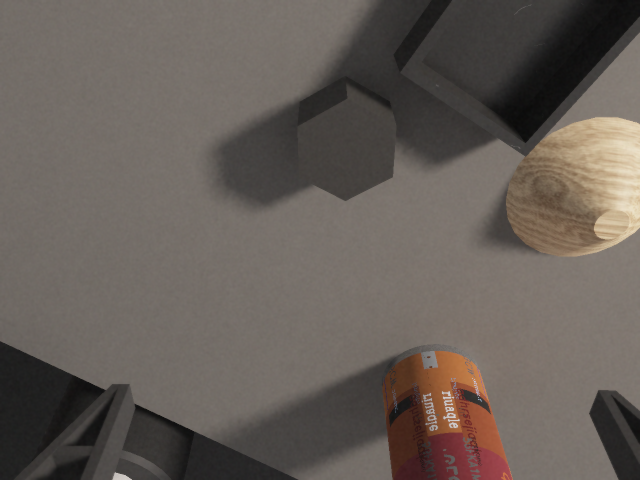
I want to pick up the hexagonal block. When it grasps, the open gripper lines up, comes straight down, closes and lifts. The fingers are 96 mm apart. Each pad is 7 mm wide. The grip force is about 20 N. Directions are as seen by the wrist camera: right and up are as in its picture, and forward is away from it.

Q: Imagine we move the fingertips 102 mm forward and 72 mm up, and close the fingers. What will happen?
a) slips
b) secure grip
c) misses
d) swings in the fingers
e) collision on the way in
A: b

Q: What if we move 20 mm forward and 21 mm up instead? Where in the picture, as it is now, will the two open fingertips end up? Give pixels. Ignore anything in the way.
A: (159, 288) and (555, 293)

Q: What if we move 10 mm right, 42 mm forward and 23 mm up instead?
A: (215, 274) and (557, 278)

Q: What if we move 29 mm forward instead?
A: (169, 365) and (540, 370)

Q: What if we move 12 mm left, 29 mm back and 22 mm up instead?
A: (0, 303) and (605, 311)

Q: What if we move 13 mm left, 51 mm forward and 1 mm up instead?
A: (142, 346) and (467, 350)

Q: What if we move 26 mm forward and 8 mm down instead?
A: (165, 400) and (545, 404)
